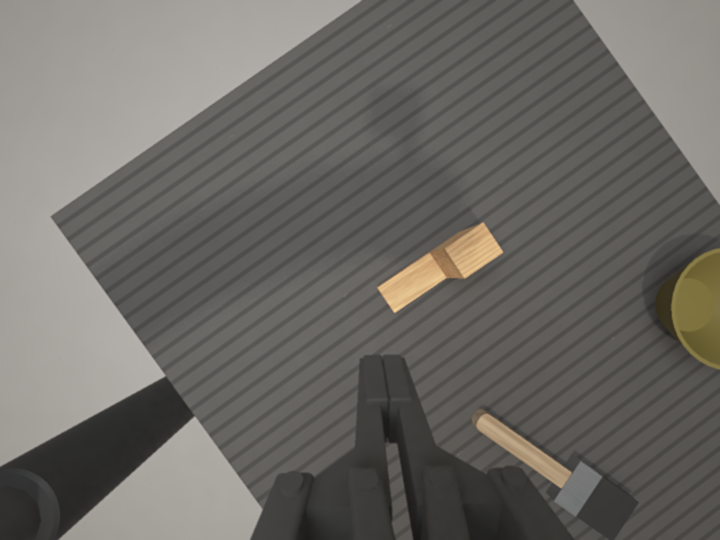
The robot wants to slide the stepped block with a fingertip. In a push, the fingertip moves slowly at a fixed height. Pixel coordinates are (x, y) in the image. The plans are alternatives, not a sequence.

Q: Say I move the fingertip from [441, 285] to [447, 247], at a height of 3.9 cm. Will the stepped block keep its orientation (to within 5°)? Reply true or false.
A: false

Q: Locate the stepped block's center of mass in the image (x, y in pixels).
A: [450, 259]

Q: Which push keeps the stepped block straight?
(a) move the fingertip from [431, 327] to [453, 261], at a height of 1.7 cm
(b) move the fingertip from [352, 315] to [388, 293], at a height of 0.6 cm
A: (b)
